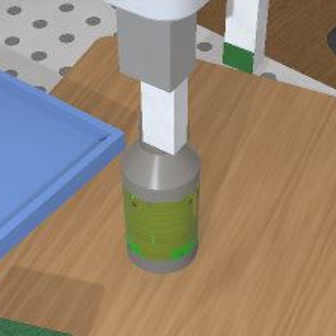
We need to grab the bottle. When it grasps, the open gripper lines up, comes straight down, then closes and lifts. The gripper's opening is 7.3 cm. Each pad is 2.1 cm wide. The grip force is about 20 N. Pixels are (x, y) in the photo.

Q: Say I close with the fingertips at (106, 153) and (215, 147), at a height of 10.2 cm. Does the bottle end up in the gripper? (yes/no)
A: yes
